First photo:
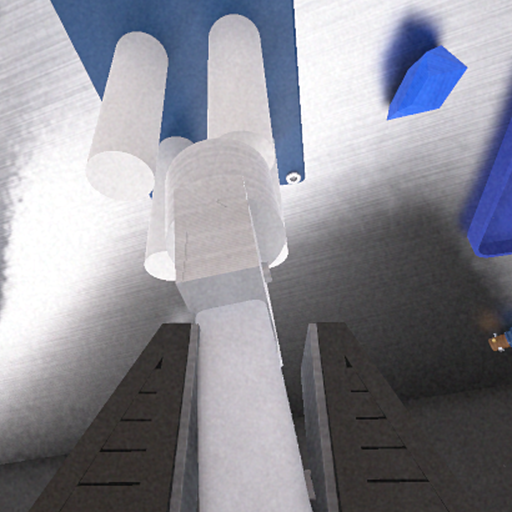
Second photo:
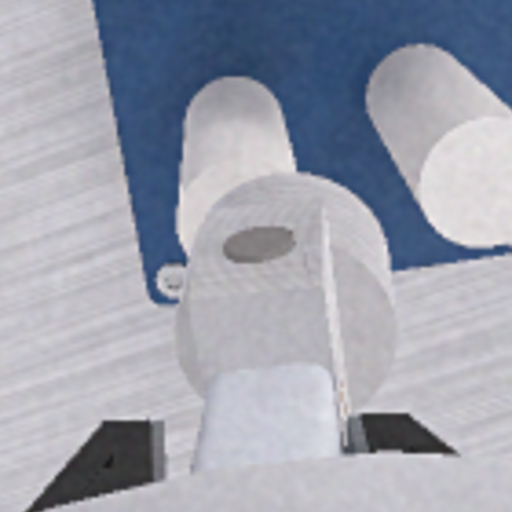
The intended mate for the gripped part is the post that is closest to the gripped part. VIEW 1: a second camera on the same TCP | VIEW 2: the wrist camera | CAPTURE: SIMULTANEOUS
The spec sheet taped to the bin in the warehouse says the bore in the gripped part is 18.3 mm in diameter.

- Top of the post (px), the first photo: [241, 159]
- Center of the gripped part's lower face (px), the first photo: [219, 184]
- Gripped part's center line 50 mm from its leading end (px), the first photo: [245, 386]
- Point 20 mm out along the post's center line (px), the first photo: [244, 219]
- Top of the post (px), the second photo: [242, 222]
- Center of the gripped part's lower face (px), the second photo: [288, 265]
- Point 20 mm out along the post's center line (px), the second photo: [246, 273]
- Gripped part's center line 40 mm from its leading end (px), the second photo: [278, 442]
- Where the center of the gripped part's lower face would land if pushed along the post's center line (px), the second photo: [283, 238]
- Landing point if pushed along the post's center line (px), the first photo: [218, 152]

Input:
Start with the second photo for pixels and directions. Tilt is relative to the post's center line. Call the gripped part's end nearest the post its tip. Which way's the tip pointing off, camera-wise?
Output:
Toward the camera.

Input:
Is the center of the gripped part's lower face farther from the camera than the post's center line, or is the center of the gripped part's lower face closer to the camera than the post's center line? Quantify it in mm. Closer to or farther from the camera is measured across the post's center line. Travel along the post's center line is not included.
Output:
Farther, 3.0 mm

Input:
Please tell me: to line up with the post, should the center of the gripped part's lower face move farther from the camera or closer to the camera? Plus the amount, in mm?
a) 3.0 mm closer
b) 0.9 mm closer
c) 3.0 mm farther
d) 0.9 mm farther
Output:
a

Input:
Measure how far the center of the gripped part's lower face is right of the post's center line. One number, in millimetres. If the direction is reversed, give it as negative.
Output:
5.0

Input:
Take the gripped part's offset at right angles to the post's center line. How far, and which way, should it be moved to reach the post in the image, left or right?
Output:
5.0 mm left
